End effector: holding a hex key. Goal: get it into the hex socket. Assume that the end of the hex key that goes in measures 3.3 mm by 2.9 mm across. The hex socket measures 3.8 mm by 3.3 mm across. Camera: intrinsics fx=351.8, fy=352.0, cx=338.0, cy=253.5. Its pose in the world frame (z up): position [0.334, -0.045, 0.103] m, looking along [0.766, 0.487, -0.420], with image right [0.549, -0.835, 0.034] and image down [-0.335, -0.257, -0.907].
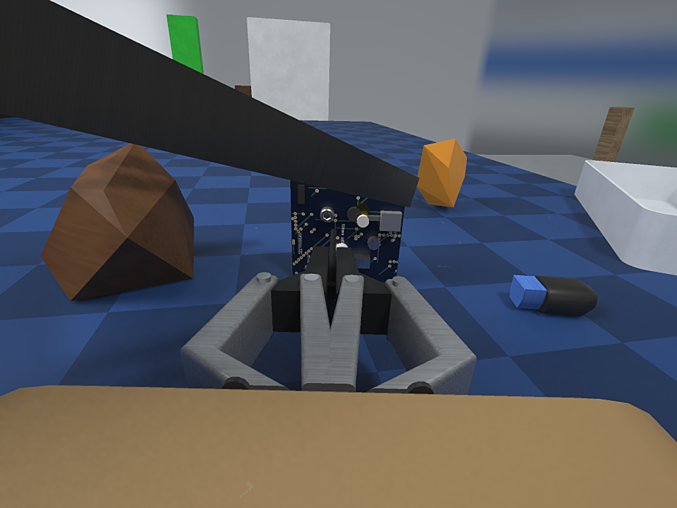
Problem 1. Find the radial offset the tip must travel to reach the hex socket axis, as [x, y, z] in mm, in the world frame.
[-2.2, 3.6, 4.3]

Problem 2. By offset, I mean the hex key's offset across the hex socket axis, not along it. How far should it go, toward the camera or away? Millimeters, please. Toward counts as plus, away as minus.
+3.7 mm

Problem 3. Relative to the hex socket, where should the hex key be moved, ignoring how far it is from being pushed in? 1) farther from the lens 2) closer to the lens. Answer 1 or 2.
2

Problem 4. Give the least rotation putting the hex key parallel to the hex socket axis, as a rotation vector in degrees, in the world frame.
[-1, 1, -2]

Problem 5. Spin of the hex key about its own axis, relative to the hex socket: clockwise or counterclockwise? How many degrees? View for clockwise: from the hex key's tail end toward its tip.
Can't tell exactly from this view: probably between 7 degrees clockwise and 33 degrees counterclockwise. I'd look again from closer, or from another side.

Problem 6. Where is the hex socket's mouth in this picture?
(326, 216)

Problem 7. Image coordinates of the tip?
(333, 231)

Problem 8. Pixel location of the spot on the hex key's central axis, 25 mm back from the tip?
(332, 253)

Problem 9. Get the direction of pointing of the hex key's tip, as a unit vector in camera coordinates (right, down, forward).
[0.00, -0.45, 0.89]

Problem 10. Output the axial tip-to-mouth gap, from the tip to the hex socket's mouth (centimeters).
1.14

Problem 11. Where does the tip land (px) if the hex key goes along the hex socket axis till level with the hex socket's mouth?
(334, 224)
